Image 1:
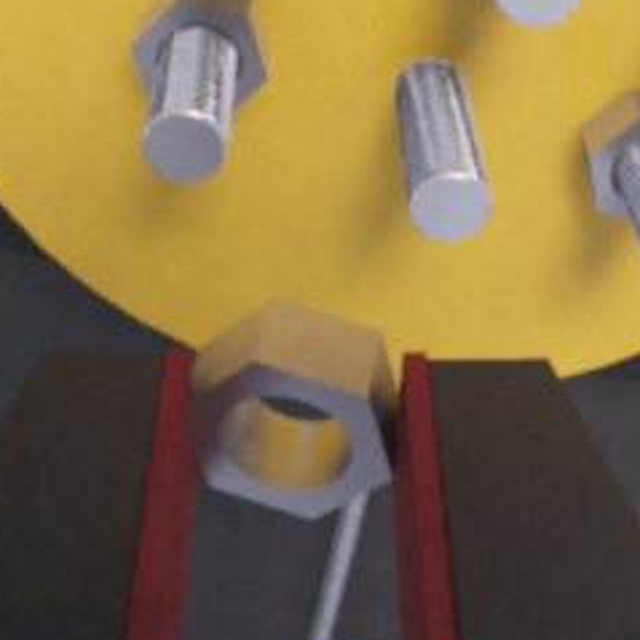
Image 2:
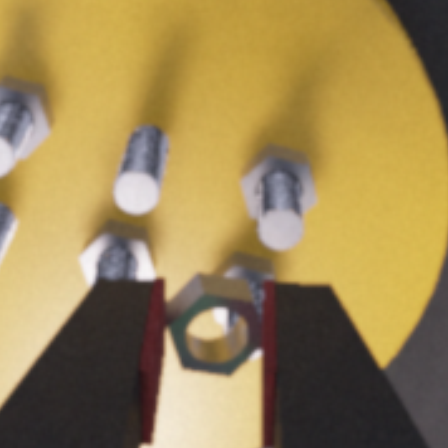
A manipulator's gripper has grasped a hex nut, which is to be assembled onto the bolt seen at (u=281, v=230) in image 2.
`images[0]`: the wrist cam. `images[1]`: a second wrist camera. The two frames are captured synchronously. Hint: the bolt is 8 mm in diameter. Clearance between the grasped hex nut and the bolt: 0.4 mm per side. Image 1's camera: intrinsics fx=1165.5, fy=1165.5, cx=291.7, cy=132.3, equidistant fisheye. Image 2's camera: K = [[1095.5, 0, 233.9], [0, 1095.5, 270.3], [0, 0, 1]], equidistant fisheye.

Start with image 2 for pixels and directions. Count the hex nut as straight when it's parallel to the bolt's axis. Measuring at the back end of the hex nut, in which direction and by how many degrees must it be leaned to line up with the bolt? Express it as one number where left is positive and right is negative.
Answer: +10°
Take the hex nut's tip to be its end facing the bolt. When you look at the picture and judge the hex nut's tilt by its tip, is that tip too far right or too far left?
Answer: The tip is too far left.
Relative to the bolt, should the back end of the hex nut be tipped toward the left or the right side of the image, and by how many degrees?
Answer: Toward the left side, 10 degrees
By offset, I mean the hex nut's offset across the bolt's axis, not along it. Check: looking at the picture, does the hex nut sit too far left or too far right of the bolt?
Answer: Too far left
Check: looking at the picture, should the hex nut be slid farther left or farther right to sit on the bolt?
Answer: Farther right
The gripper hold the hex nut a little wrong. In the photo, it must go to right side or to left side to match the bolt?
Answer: Right side
